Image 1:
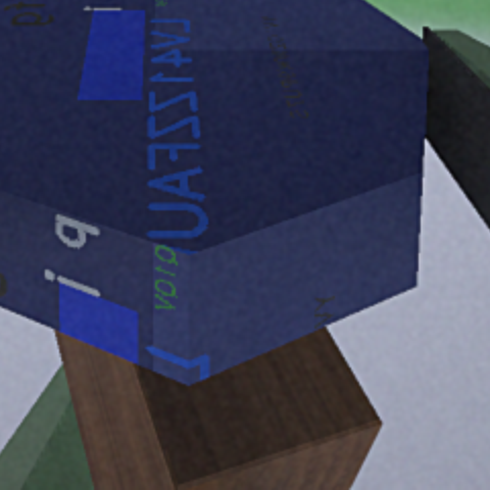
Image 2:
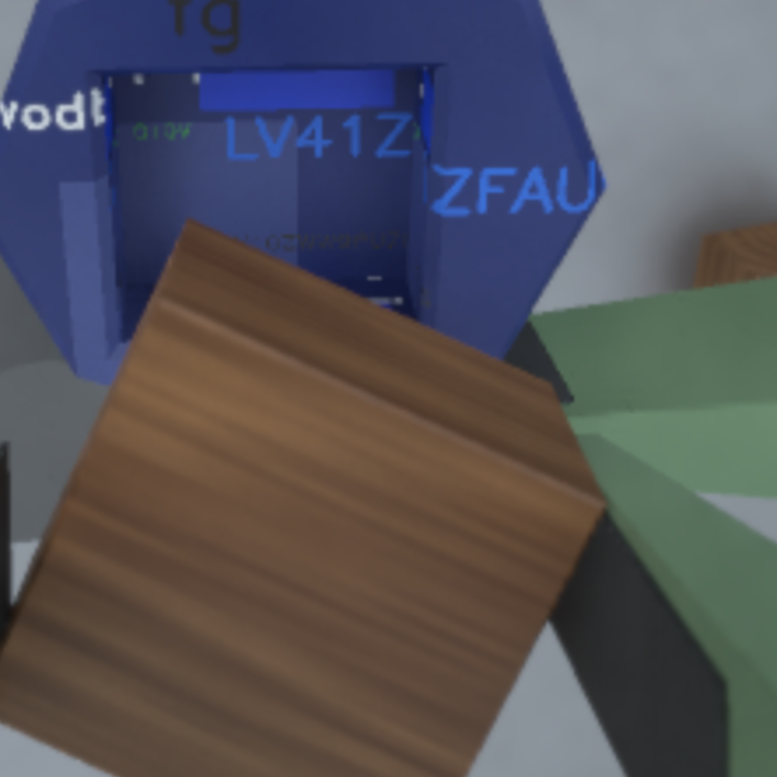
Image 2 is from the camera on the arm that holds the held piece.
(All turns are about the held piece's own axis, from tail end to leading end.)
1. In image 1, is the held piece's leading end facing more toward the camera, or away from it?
toward

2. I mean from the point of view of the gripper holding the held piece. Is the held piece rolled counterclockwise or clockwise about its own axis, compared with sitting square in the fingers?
clockwise

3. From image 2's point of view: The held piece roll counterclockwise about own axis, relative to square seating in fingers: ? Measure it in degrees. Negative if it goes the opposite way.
-25.4

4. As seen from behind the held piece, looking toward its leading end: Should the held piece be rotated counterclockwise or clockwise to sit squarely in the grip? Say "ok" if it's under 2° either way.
counterclockwise

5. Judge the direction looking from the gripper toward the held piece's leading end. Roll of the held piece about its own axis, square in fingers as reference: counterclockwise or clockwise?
clockwise
